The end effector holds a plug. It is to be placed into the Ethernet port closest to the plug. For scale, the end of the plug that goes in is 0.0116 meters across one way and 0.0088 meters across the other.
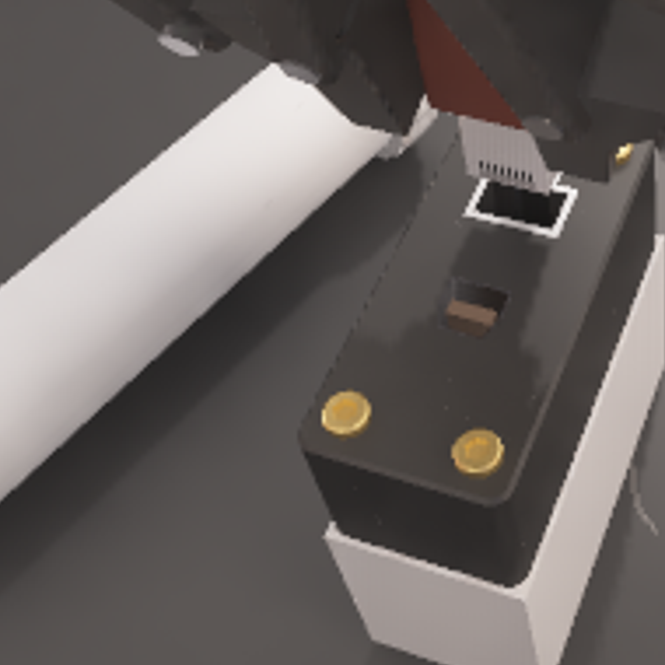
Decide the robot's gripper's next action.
It's lined up and straight, so slide it straight in.
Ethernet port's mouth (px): [521, 202]
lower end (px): [516, 167]
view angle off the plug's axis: 41°
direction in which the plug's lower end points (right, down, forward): [0.04, 0.64, 0.77]
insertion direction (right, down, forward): [0.04, 0.64, 0.77]
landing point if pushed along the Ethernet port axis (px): [521, 202]
